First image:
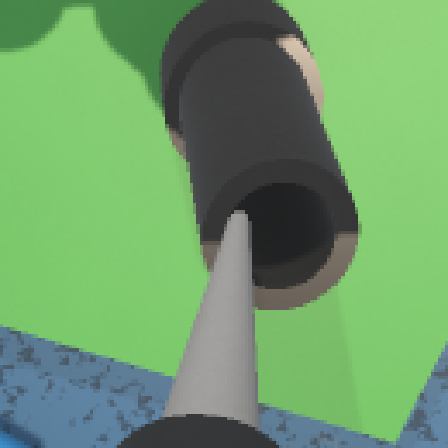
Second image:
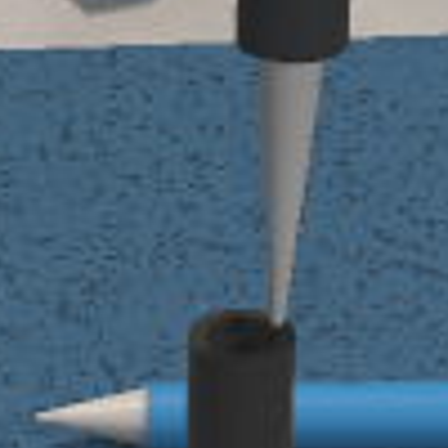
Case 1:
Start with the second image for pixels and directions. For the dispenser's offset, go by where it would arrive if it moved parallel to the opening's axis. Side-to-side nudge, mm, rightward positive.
-6 mm
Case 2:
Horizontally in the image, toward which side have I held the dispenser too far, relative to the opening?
The right.
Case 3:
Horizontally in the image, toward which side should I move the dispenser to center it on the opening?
The left.
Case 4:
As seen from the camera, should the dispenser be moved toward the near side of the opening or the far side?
near
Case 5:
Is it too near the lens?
No
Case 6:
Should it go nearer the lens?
Yes
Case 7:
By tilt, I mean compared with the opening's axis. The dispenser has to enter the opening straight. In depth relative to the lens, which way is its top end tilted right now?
Away from the lens
